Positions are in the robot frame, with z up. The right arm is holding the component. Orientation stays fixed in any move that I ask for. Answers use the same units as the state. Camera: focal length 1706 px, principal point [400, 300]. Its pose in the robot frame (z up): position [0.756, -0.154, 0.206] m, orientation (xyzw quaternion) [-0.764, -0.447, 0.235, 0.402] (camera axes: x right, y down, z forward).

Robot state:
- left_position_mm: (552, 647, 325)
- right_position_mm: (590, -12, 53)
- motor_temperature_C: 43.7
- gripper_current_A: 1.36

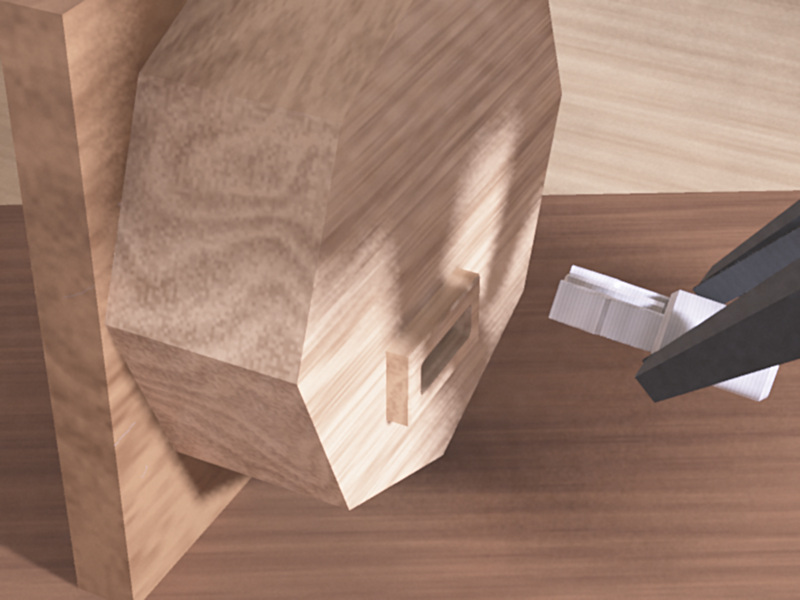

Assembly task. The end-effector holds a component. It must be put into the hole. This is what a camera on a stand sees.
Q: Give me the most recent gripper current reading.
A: 1.36 A
